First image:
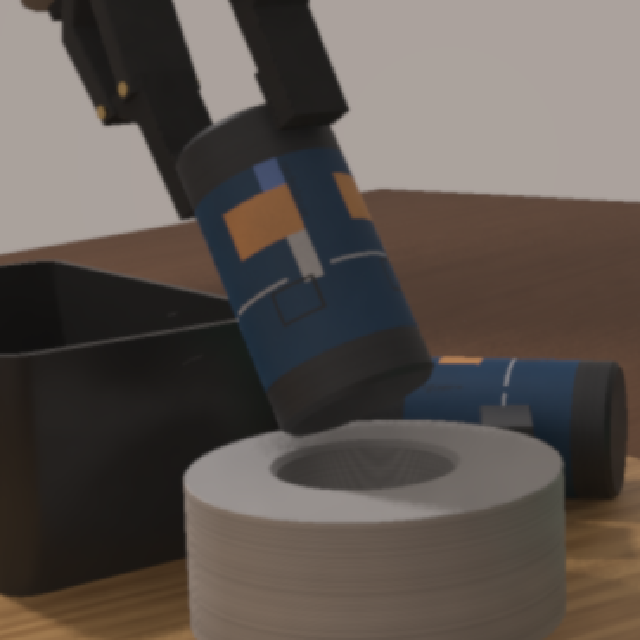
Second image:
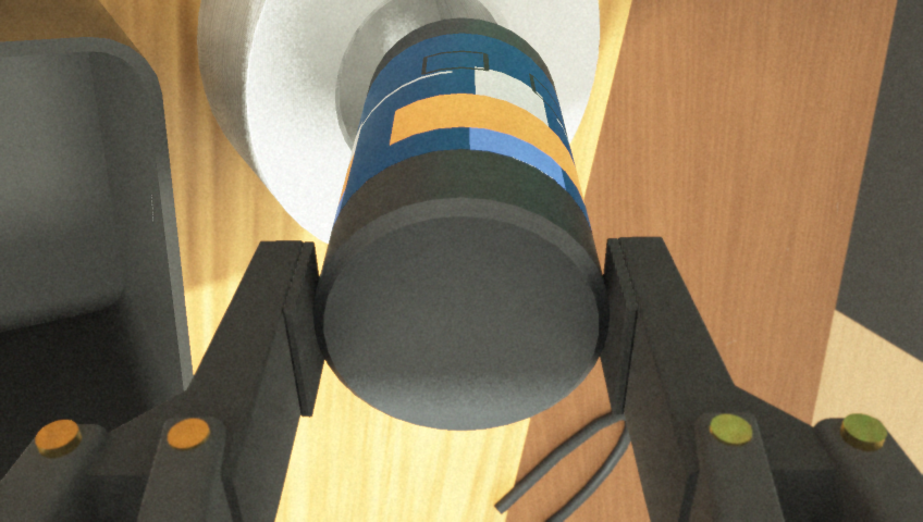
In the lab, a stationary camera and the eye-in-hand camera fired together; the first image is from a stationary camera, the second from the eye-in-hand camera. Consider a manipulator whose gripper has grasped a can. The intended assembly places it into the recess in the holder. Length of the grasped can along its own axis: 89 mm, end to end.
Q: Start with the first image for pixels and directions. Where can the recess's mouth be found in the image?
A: [365, 463]
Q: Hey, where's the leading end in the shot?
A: [361, 404]
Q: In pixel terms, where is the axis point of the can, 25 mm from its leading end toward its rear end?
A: [328, 326]
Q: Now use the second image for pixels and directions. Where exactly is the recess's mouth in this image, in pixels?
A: [431, 87]
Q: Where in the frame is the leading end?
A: [462, 109]
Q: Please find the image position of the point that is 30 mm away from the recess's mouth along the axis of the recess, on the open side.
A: [491, 126]
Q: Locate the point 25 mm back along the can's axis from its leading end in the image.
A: [461, 154]
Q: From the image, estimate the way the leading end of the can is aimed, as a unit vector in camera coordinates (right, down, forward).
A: [0.00, -0.56, 0.83]
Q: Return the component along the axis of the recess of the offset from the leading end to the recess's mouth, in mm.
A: 17.3 mm
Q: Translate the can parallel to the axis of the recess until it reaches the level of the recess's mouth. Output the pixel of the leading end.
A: [428, 88]
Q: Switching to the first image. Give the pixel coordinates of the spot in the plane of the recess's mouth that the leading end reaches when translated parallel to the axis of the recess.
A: [363, 463]
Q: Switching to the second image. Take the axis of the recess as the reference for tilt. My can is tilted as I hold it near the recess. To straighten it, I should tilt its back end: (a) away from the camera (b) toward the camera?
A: a
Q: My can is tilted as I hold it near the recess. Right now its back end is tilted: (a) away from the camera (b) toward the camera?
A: b
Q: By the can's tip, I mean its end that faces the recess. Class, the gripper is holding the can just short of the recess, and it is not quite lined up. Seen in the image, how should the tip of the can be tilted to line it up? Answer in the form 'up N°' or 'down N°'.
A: down 19°
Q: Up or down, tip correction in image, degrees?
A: Down 19°
